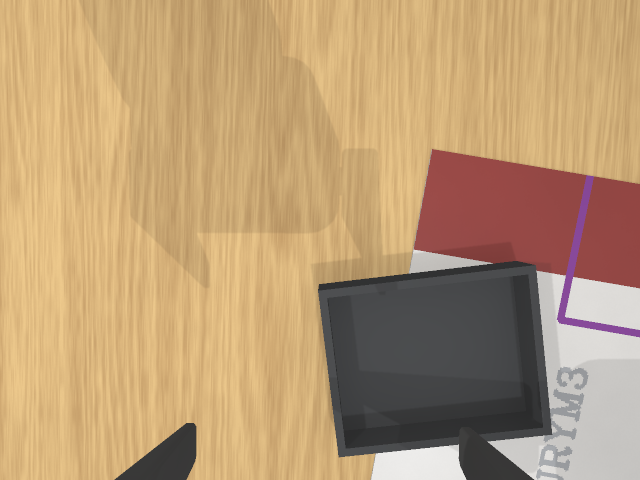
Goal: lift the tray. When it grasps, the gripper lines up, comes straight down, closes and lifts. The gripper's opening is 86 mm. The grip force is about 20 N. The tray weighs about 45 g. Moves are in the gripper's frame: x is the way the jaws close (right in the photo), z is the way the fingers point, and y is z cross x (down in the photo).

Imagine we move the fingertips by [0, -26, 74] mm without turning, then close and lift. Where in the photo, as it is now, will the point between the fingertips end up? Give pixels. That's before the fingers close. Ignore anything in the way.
[328, 311]

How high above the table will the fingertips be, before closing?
8 mm

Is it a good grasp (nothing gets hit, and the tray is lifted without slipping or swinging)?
Yes.

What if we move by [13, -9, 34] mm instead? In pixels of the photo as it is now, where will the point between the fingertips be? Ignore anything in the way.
[357, 374]
